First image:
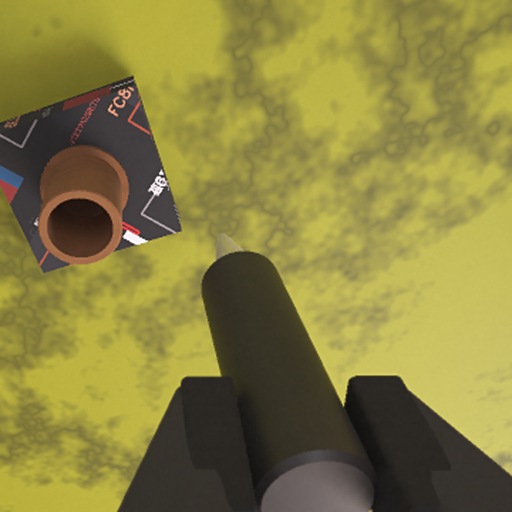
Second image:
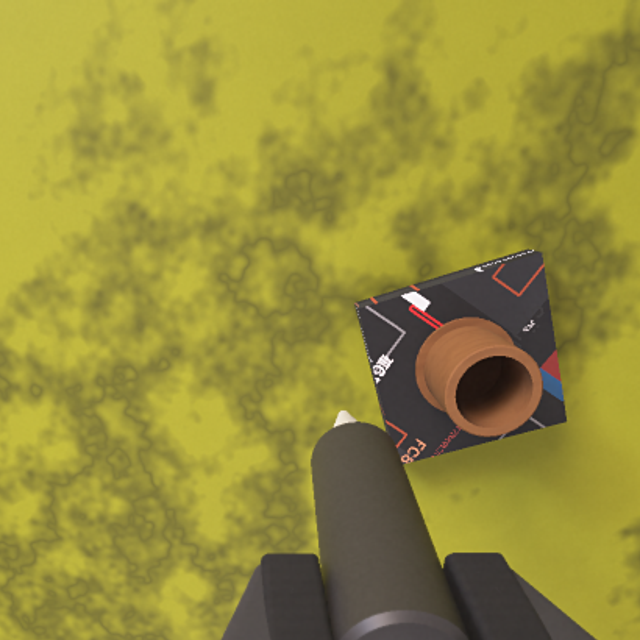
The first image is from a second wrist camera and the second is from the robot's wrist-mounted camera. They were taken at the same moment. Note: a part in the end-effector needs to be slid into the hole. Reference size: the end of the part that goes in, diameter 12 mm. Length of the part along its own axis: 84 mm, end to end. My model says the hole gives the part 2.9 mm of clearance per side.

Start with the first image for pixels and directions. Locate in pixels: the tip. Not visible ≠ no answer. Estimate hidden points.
x=222, y=237

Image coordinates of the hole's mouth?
x=80, y=228

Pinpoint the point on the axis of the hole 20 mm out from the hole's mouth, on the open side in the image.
x=75, y=267

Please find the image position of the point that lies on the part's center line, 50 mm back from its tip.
x=264, y=353

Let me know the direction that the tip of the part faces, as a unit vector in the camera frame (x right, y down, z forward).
[-0.02, -0.50, 0.86]

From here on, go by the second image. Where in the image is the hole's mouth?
x=493, y=392

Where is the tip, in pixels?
x=343, y=415

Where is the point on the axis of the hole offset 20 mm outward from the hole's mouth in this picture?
x=522, y=418

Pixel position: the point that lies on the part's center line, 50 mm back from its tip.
x=369, y=526

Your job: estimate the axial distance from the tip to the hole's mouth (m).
0.012 m

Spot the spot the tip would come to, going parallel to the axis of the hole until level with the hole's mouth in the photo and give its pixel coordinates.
x=338, y=400

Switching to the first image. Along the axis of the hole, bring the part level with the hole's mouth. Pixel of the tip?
x=216, y=216

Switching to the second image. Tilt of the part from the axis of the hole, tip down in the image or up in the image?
up

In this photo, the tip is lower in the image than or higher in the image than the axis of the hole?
lower

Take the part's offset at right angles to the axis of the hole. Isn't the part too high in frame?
No

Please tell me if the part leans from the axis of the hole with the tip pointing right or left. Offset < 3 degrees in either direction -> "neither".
neither
